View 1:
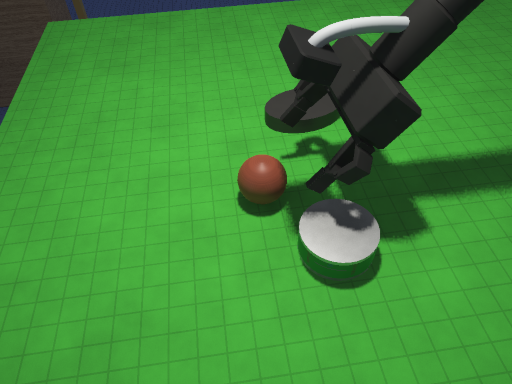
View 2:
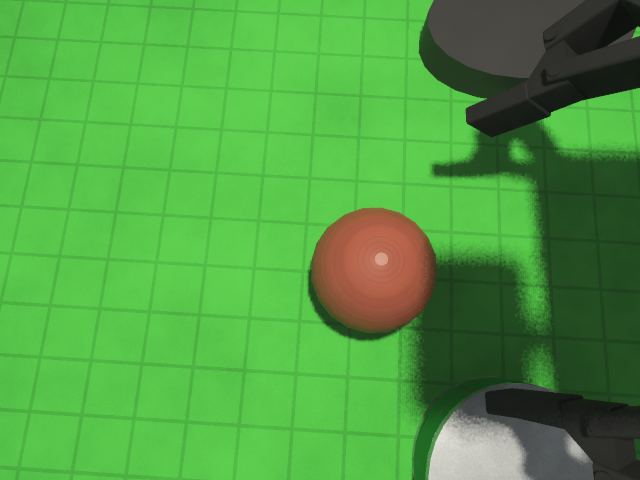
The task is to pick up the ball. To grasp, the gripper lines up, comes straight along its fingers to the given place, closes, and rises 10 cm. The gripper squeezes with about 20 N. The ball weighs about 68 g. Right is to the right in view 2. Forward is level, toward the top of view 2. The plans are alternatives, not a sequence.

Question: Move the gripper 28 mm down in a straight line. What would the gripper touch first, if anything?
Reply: The can

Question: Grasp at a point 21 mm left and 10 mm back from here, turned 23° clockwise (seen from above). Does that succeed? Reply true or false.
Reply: false

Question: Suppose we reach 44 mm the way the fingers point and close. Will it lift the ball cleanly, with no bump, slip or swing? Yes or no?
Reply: Yes
